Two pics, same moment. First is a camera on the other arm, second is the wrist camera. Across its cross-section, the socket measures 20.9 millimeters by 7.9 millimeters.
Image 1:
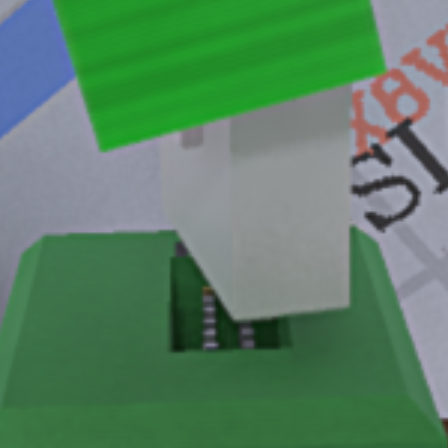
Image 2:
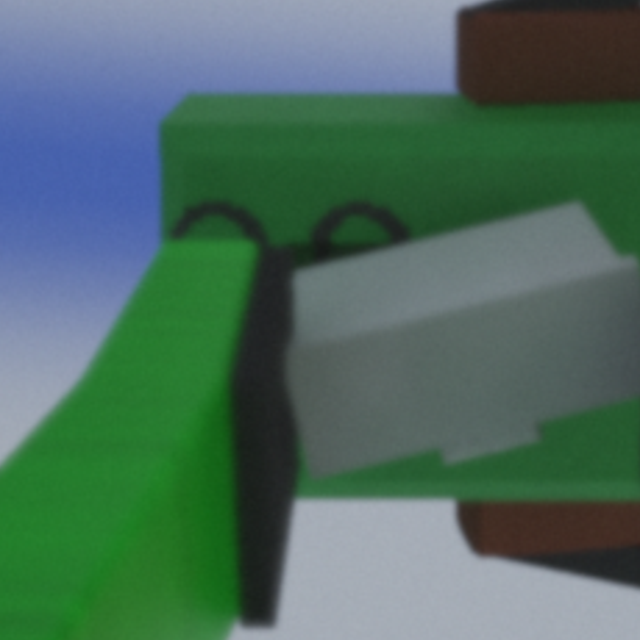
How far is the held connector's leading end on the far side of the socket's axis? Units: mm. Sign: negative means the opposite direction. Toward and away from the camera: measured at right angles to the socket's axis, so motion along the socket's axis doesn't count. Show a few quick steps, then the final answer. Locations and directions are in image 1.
Image 1: leading end at (249, 258), socket at (227, 299)
Image 2: leading end at (449, 286), socket at (432, 296)
Let g be the gap along the axis, d the offset away from image 1's camera, and s the offset to the right in image 1
s ≈ 1.6 mm
In image 1 it looks 2.7 mm out along the axis: 0.95 g + 0.31 d = 2.7
In image 2 it looks 1.1 mm across the axis (right is positive): -1.0 d - 0.06 s = 1.1
Solving: g = 3.2 mm, d = -1.2 mm
=> -1.2

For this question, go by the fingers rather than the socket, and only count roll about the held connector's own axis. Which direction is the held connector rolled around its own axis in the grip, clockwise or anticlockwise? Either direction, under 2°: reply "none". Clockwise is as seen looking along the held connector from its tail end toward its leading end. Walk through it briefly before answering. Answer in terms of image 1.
Across its leading end, its midline runs from (195, 264) to (303, 252)
Square in the fingers, that would run from (194, 260) to (305, 256)
So it's rolled about 13° anticlockwise
=> anticlockwise

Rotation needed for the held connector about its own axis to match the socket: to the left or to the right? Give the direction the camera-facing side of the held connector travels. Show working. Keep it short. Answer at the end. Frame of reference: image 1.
Across its leading end, its midline runs from (195, 264) to (303, 252)
Matched to the socket, that would run from (194, 260) to (305, 256)
So it's rolled about 13° to the right
=> left

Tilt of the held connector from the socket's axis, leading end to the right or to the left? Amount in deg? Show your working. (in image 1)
Leading end at (249, 258)
10 mm back along its center line: (247, 115)
If it were straight, that would be at (246, 111)
The difference has a component of 0.7 px to the right
At about 15.34 px/mm, that's 0.7 / 15.34 = 0.0 mm
Its tail end leans asin(0.0 / 10) = 0° that way
=> 0°

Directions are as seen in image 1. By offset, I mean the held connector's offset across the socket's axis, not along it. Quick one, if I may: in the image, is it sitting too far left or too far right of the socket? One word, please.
right

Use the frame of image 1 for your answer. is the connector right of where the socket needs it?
yes

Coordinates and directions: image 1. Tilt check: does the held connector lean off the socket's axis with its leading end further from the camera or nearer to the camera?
further

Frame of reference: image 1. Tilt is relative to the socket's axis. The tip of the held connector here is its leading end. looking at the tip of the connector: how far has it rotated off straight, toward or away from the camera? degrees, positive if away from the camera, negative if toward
+5°
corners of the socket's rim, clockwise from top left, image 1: (170, 257), (277, 254), (293, 348), (168, 352)
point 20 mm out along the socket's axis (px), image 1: (219, 4)
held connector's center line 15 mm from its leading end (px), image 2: (468, 347)
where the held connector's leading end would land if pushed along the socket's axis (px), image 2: (449, 275)
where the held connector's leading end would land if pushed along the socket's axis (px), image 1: (250, 304)
